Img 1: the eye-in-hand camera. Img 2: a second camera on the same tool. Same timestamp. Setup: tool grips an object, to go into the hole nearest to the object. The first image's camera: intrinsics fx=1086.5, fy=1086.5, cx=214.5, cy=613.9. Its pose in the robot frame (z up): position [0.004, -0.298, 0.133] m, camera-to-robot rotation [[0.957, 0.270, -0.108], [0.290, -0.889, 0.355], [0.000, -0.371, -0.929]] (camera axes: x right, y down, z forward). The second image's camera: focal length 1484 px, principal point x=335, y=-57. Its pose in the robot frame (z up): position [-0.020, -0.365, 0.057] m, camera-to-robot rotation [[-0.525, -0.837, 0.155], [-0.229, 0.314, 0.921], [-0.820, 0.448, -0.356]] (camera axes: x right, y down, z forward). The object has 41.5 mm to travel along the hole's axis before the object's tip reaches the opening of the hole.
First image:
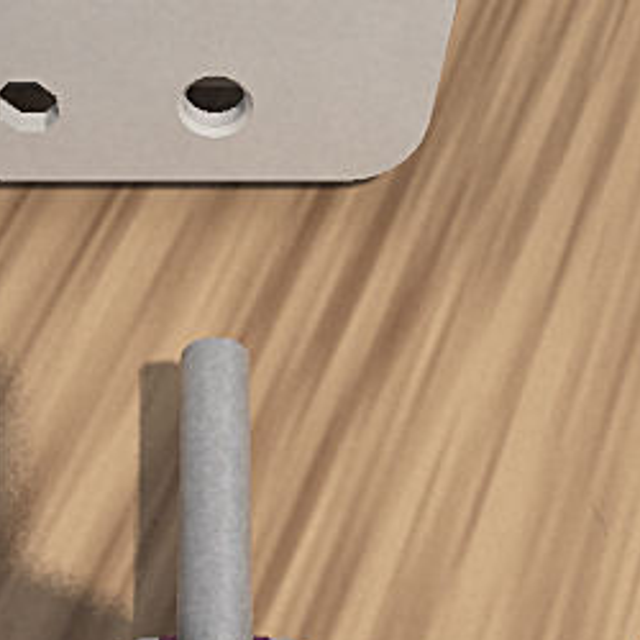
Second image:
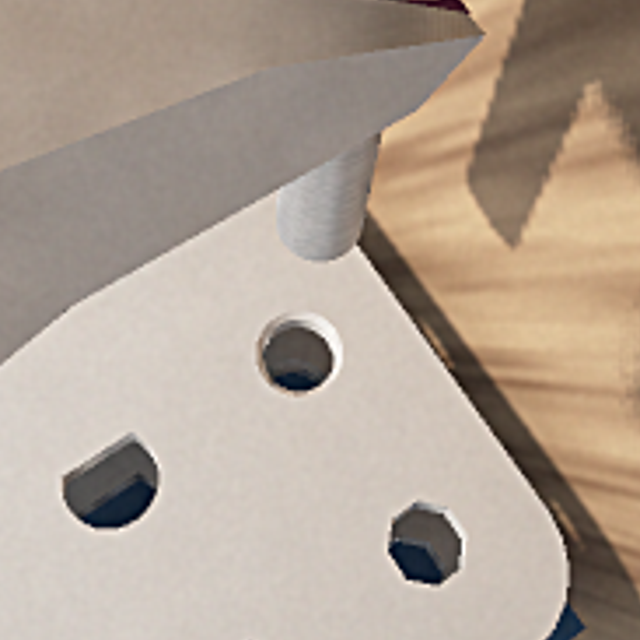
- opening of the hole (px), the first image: x=215, y=107
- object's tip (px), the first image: x=215, y=358
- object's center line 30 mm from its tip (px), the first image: x=215, y=578
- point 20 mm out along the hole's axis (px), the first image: x=215, y=221
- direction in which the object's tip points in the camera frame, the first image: [0.00, -0.93, 0.37]
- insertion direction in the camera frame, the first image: [0.00, -0.93, 0.37]
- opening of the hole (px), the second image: x=299, y=353
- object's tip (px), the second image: x=319, y=219
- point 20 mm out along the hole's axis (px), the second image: x=308, y=295
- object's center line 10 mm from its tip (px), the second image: x=325, y=177
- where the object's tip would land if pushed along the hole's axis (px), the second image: x=299, y=353
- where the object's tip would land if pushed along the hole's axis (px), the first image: x=215, y=107
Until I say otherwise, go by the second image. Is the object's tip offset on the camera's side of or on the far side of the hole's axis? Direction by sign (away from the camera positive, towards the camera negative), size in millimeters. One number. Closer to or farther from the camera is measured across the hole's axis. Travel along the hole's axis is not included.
0
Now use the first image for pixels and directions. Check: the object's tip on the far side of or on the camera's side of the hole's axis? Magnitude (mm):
0 mm
